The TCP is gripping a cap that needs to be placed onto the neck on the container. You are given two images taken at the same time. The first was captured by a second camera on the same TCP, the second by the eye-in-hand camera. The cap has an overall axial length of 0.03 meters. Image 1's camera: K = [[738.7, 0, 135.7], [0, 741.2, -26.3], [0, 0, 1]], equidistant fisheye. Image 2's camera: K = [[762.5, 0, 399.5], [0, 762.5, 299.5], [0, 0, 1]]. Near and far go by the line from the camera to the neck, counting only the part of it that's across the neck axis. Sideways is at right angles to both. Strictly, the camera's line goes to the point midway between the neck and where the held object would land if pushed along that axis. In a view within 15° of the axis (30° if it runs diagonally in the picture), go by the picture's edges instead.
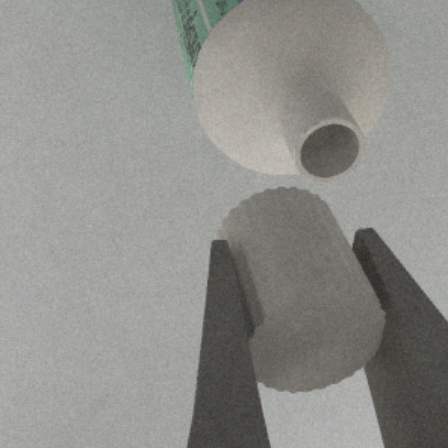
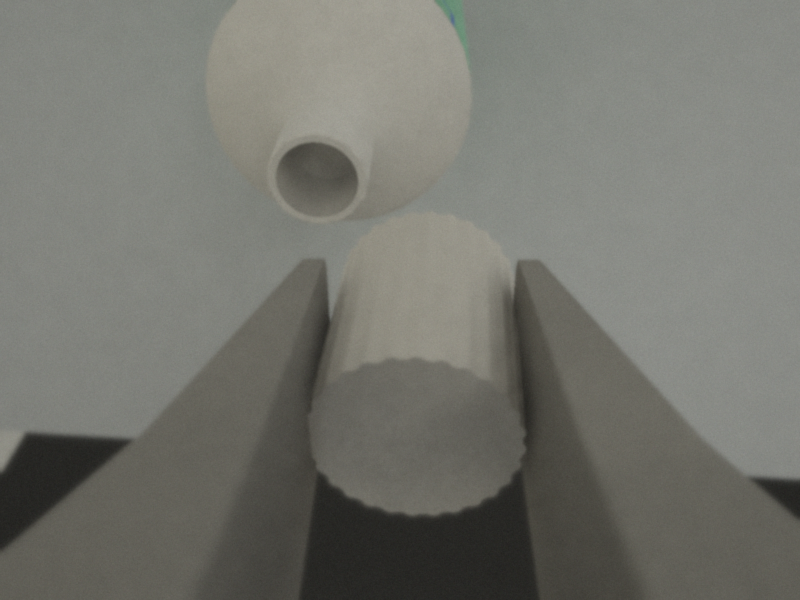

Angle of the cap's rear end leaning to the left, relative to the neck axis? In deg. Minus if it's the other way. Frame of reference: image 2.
3
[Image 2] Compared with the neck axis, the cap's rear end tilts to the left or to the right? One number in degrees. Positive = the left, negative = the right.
3
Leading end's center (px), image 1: (275, 238)
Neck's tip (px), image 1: (330, 151)
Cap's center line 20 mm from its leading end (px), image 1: (301, 304)
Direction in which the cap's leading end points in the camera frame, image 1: [-0.07, -0.28, 0.96]
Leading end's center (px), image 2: (427, 287)
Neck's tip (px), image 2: (317, 180)
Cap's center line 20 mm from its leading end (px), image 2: (419, 380)
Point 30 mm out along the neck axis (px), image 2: (291, 274)
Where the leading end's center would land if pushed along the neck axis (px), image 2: (428, 183)
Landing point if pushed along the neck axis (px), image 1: (248, 155)
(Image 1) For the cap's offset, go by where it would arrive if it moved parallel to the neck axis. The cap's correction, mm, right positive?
18.0 mm
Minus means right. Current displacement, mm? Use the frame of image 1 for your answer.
18.0 mm
